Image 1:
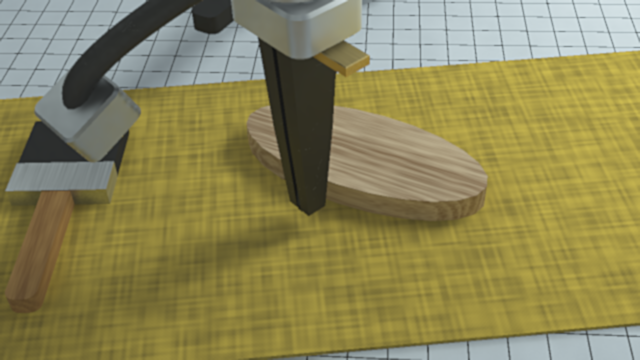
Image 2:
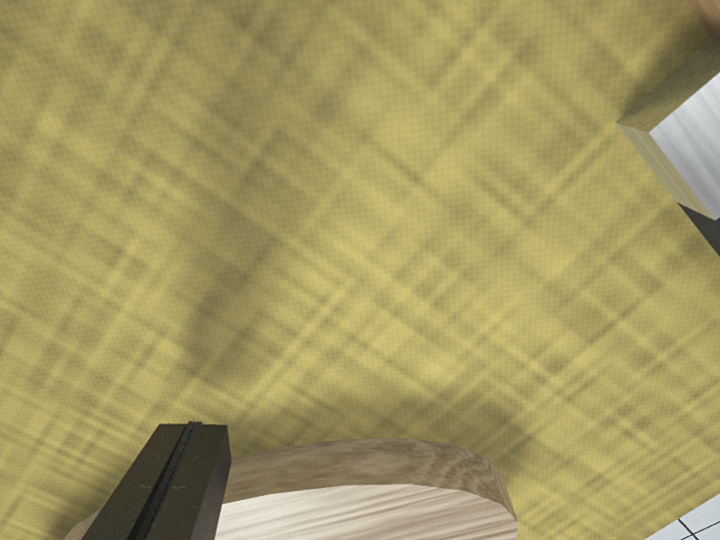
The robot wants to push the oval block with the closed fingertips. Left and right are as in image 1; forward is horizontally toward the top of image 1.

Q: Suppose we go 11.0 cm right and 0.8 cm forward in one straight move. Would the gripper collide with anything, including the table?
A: Yes.
